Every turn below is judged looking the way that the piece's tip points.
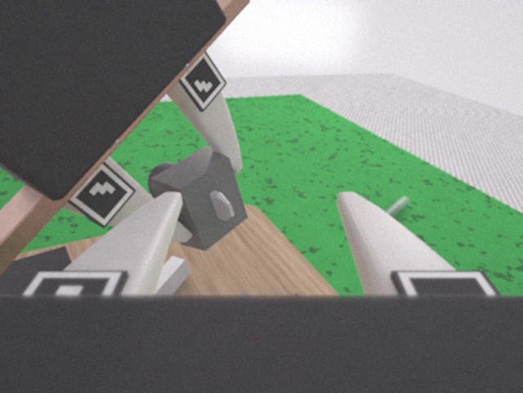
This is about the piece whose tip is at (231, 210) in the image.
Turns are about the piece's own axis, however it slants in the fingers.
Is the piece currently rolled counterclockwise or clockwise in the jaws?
Counterclockwise
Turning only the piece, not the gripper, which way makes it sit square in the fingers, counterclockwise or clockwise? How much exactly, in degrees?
Clockwise, 20 degrees
